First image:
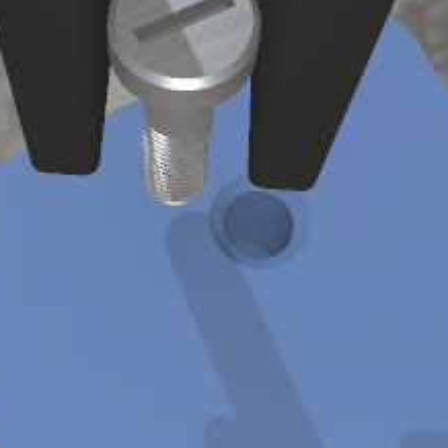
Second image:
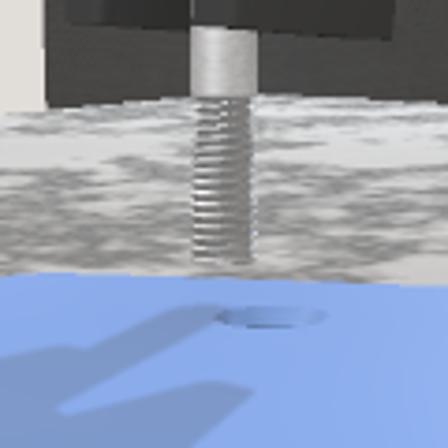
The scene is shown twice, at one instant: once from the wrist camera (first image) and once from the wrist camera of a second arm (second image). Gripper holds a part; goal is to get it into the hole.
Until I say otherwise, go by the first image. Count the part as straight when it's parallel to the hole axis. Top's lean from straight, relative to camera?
2° away from the camera.
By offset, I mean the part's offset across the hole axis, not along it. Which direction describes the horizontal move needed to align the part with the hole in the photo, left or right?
Right
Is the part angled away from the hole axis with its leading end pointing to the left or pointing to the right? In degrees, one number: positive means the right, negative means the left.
0
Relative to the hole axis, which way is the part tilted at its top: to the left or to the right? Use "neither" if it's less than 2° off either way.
neither
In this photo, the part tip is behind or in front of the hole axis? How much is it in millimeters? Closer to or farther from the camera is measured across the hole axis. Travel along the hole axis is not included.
1.4 mm behind
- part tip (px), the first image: [174, 177]
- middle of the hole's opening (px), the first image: [259, 219]
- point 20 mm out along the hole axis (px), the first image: [281, 135]
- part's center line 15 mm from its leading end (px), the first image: [178, 104]
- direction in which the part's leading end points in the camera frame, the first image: [-0.04, 0.48, 0.88]
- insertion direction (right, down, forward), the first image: [-0.04, 0.45, 0.89]
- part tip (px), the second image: [223, 261]
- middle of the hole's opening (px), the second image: [271, 316]
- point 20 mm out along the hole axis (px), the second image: [268, 76]
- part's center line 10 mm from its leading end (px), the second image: [223, 147]
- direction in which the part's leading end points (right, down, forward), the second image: [-0.01, 0.99, 0.14]
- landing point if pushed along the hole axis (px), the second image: [223, 299]
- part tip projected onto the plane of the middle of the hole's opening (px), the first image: [173, 190]
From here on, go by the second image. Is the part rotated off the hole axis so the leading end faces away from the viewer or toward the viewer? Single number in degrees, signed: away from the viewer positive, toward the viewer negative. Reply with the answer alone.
-2
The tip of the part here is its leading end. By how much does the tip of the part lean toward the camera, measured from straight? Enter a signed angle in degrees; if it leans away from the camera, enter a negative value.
2°
